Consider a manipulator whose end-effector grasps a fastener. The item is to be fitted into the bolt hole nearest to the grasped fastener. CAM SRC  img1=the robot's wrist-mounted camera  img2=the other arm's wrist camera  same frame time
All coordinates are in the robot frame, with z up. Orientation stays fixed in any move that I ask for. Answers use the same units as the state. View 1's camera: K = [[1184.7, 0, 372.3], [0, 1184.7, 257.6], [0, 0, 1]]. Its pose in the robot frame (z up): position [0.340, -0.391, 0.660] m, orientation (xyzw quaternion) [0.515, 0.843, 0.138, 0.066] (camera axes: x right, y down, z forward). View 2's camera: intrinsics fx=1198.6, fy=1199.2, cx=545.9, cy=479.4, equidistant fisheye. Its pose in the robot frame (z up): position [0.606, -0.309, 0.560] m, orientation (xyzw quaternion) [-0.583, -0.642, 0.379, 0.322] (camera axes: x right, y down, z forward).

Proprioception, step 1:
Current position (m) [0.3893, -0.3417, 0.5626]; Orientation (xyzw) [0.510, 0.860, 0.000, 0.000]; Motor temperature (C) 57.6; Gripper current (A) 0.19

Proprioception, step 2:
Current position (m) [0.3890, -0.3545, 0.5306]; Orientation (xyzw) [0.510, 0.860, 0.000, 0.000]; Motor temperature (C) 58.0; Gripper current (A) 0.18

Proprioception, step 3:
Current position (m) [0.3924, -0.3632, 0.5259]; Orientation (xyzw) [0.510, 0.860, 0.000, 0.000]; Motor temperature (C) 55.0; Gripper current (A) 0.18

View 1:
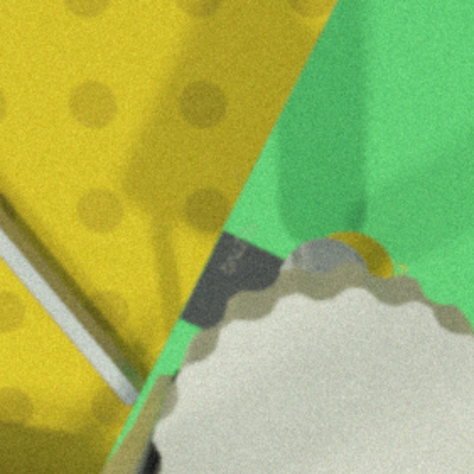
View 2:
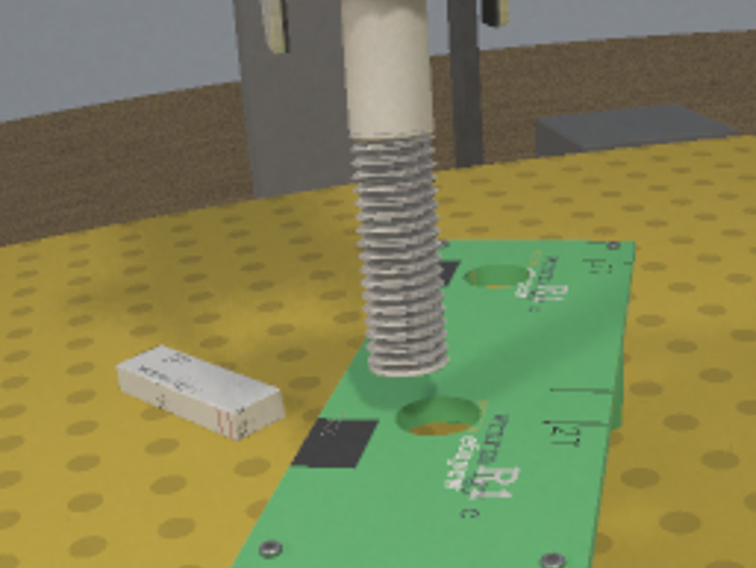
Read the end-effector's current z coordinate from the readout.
0.5259
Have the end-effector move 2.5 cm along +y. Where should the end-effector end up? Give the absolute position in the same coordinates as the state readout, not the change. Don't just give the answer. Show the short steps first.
Now at [0.3924, -0.3632, 0.5259]
Move by [0.0000, 0.0250, 0.0000]
x: 0.3924 + 0.0000 = 0.3924
y: -0.3632 + 0.0250 = -0.3382
z: 0.5259 + 0.0000 = 0.5259
Final answer: [0.3924, -0.3382, 0.5259]
